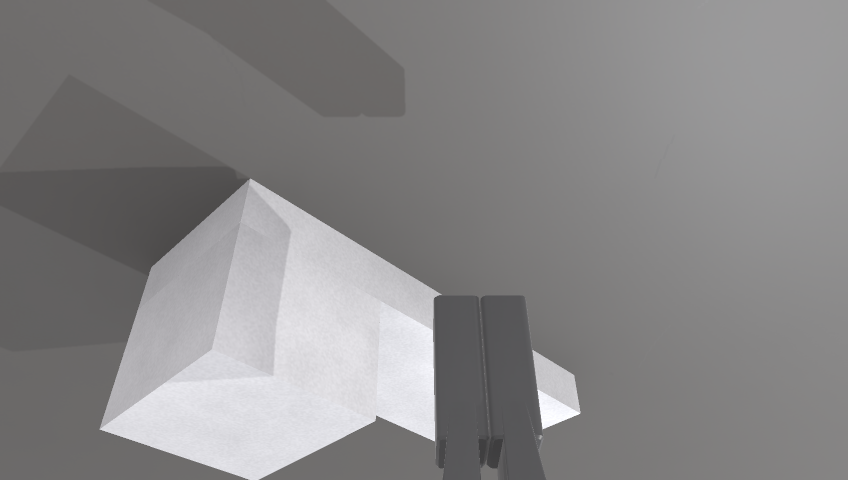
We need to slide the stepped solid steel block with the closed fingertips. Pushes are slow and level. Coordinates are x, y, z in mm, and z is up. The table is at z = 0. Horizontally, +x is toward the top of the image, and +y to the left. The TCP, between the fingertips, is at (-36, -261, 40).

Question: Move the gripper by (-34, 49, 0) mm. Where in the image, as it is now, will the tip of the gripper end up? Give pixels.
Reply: (263, 396)

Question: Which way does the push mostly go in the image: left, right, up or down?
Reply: left

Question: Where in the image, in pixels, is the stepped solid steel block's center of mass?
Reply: (331, 352)

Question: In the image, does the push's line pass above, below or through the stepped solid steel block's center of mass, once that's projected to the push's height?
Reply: Above it

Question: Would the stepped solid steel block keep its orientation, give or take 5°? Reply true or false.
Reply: false
